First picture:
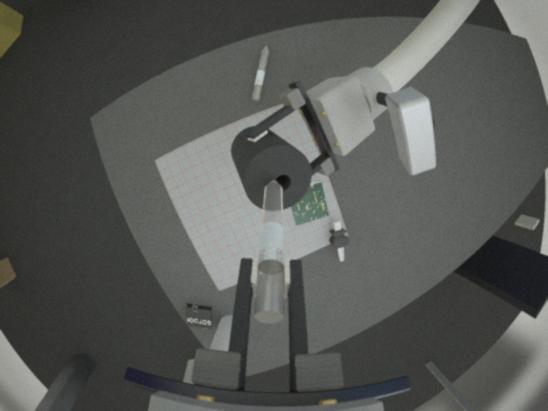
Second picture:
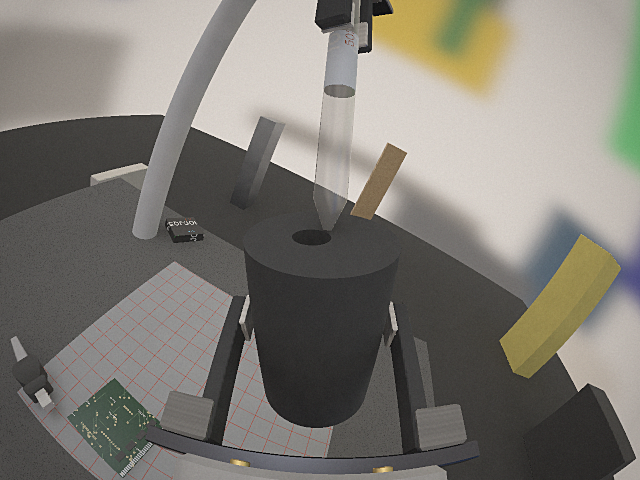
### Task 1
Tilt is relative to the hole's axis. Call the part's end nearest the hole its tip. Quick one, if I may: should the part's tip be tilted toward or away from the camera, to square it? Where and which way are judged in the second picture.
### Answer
Away
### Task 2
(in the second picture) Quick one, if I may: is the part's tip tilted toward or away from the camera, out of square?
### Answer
Toward
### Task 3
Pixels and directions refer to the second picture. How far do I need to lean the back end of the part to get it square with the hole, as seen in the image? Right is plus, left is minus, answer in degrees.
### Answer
-3°
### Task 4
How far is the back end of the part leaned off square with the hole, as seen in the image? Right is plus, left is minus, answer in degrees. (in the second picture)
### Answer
3°
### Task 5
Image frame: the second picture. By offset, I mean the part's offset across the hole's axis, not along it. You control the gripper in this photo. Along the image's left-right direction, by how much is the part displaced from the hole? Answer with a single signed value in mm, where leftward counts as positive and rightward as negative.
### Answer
-6 mm
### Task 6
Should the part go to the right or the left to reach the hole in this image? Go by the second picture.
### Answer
The left
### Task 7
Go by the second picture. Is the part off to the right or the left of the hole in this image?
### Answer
The right
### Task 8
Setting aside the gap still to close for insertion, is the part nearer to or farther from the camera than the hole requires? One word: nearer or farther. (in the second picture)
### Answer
farther
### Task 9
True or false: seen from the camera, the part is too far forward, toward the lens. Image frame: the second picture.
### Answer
False
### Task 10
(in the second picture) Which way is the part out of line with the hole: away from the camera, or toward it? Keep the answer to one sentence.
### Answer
It is out of line away from the camera.
